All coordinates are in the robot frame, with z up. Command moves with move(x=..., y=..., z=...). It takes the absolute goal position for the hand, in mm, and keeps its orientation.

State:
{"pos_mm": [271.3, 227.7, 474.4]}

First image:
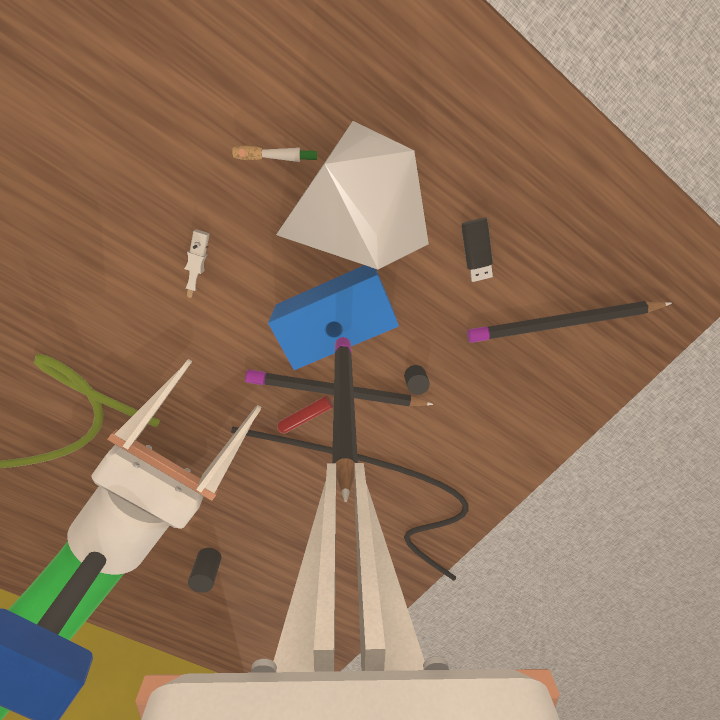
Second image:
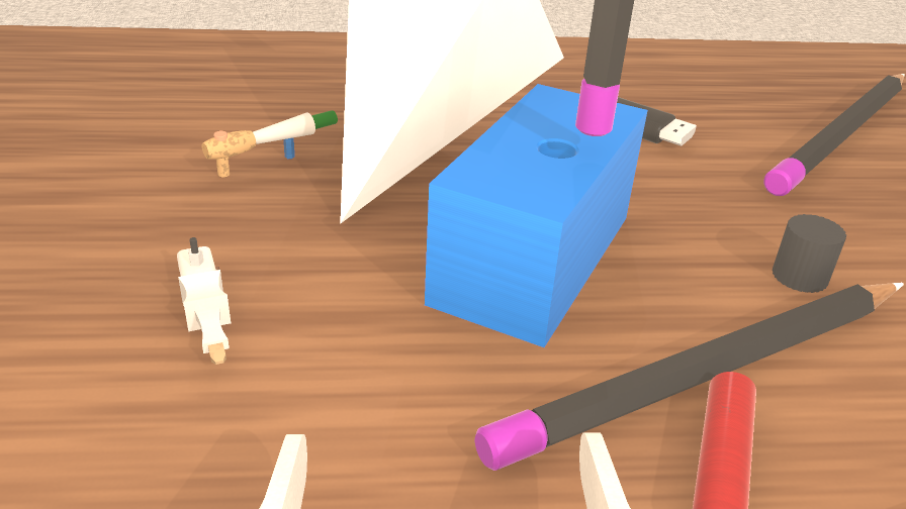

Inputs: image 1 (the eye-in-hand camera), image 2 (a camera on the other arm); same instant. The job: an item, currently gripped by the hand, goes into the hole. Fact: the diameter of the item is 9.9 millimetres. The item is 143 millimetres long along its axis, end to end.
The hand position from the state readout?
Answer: [271.3, 227.7, 474.4]
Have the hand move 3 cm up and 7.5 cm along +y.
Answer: move(x=271.3, y=302.7, z=504.4)
